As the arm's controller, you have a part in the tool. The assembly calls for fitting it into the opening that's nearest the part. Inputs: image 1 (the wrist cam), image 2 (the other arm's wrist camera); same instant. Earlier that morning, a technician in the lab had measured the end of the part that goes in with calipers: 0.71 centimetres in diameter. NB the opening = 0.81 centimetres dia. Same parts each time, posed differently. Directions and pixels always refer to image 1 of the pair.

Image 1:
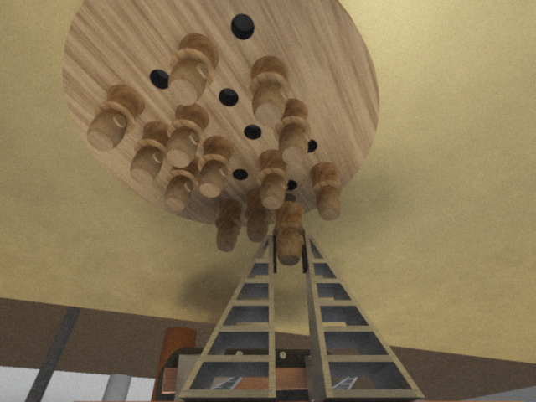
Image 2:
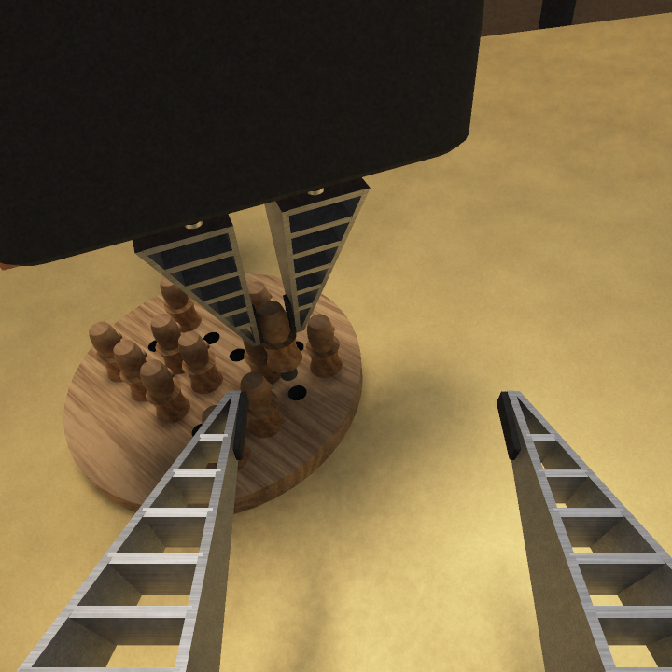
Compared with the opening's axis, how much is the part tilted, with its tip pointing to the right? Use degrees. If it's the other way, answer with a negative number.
1
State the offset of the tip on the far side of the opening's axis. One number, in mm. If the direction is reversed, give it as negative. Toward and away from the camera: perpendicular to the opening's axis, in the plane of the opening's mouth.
-2
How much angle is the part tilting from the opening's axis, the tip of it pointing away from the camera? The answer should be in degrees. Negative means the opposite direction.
3
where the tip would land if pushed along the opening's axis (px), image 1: (287, 182)
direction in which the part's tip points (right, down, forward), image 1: [0.04, -0.72, 0.70]
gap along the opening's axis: 11 mm

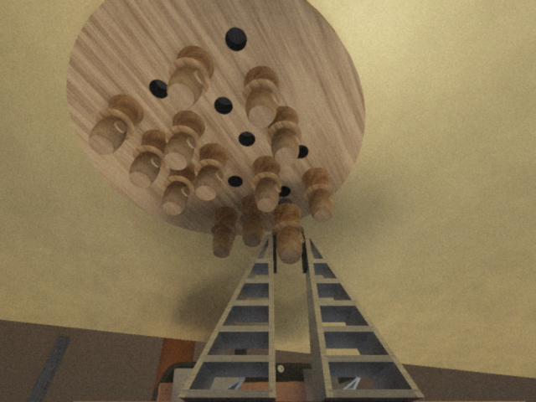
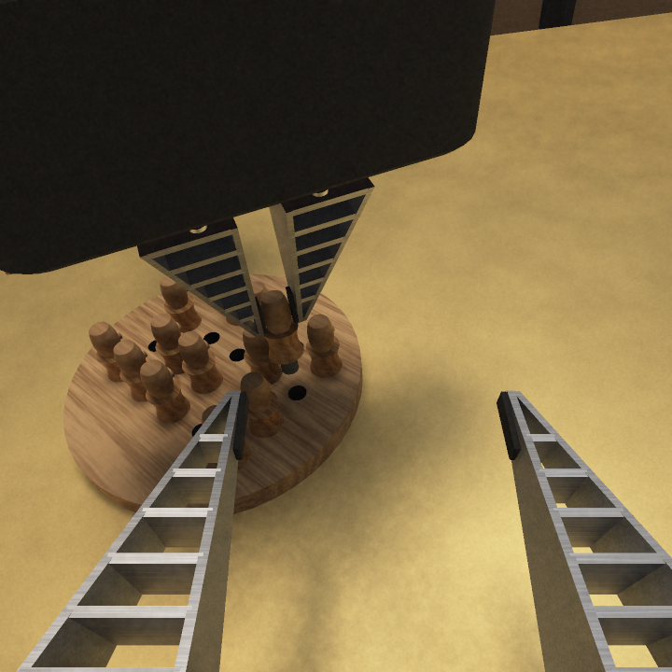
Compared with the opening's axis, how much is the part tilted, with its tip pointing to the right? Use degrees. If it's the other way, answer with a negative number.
-1
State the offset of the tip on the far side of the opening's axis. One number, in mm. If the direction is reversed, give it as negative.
-3
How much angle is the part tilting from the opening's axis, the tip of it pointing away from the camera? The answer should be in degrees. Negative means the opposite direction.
7
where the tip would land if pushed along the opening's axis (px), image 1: (283, 187)
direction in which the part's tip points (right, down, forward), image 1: [-0.01, -0.60, 0.80]
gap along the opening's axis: 13 mm

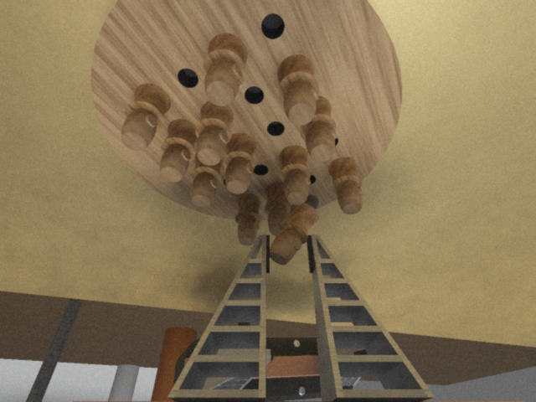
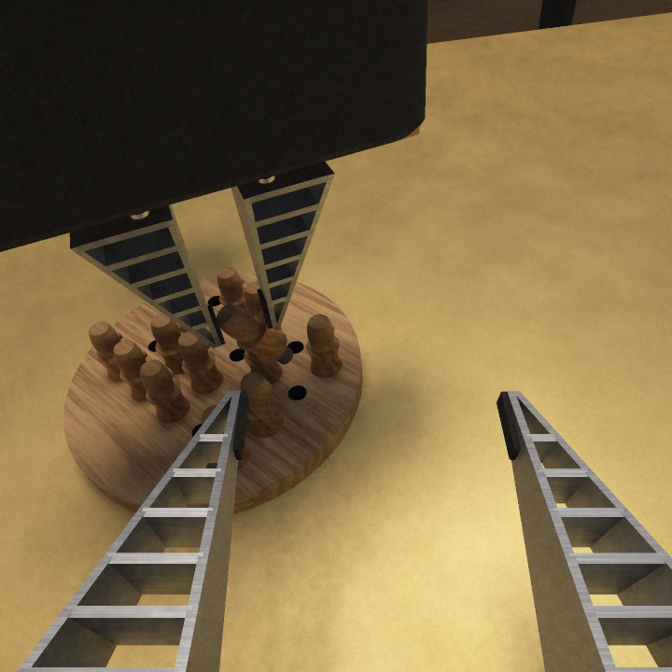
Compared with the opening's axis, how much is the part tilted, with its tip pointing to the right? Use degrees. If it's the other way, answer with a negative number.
28
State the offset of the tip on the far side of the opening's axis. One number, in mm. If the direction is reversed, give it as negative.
-5
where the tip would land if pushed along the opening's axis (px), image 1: (309, 173)
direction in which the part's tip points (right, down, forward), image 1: [0.48, -0.68, 0.55]
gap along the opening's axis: 18 mm

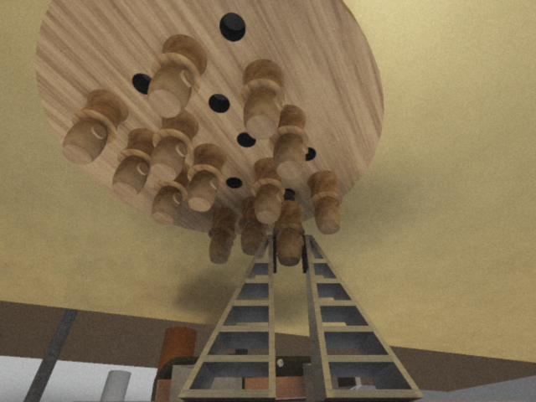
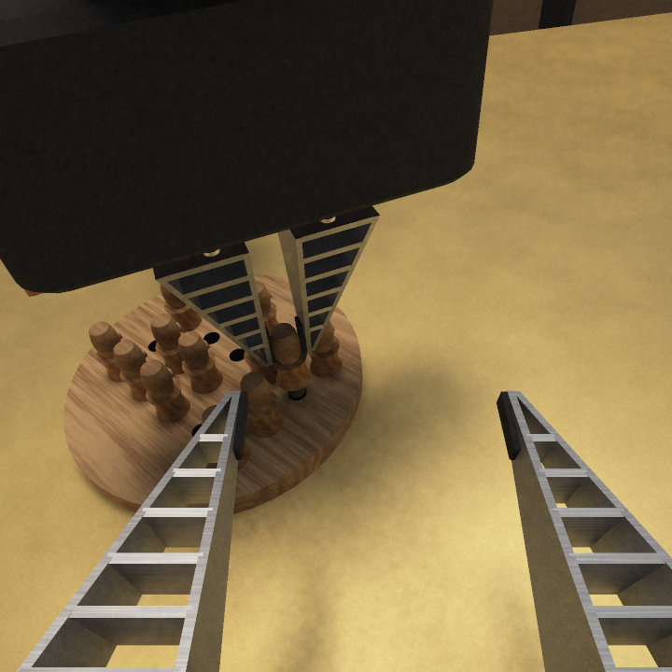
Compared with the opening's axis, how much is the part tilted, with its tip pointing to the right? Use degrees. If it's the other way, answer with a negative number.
0
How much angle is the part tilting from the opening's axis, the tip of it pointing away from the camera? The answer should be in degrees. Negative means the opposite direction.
0
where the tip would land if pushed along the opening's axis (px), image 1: (287, 193)
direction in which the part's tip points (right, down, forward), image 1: [0.02, -0.77, 0.64]
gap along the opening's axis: 1 mm

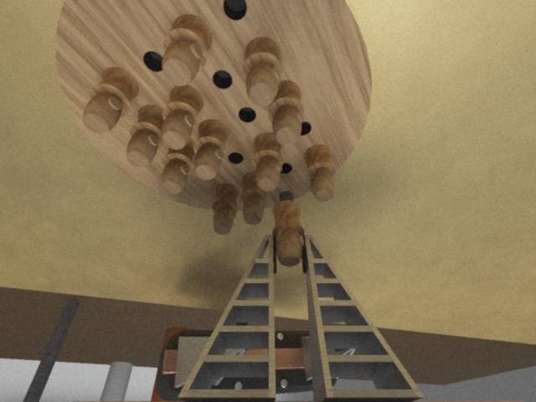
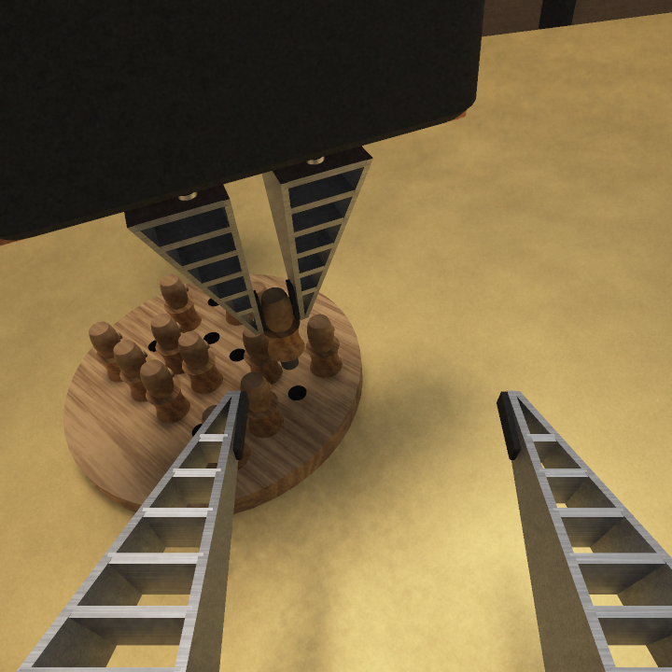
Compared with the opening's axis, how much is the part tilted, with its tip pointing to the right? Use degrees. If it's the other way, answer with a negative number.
0
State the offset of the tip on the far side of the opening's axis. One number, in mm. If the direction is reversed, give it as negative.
0
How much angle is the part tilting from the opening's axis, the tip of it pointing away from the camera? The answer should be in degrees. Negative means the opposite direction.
0
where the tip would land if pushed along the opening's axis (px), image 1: (284, 168)
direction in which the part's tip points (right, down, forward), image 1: [0.00, -0.77, 0.64]
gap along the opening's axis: 19 mm
